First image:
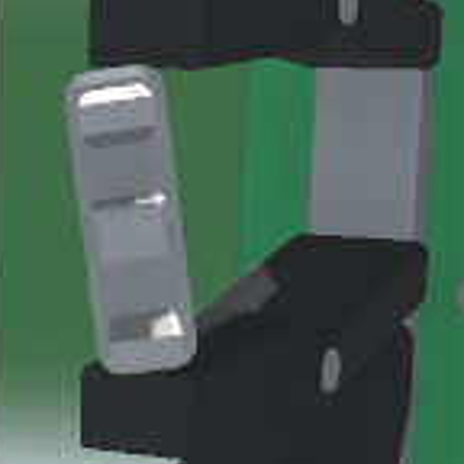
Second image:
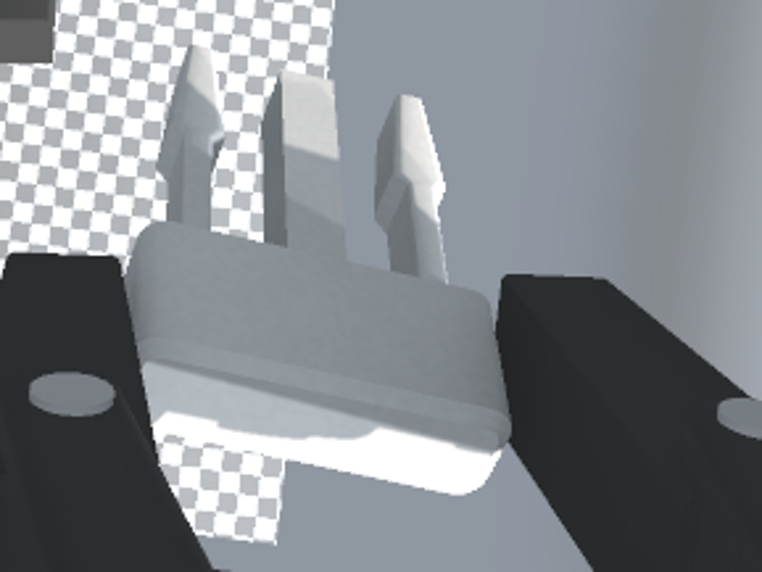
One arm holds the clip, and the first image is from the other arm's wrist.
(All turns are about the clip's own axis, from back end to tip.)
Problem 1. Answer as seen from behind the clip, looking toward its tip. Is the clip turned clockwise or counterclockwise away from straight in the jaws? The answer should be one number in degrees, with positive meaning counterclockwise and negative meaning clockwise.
-8.8
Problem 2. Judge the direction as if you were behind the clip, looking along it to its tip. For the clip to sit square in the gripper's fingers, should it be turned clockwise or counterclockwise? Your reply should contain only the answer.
Counterclockwise
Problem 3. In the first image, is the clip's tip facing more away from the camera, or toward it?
Toward
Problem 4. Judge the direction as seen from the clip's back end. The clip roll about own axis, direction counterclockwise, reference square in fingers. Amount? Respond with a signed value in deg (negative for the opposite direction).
-8.8
